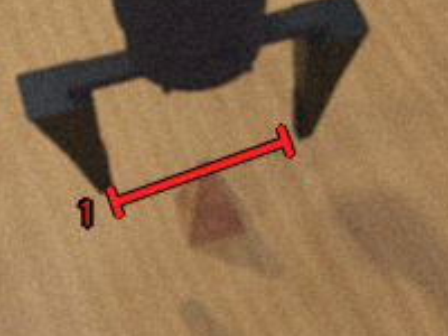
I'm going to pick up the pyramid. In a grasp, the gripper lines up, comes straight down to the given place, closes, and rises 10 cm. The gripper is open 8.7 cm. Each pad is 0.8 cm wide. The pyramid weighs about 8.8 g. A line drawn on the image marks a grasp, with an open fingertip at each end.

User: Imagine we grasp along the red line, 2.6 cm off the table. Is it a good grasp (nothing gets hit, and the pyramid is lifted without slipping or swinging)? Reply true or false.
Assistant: true
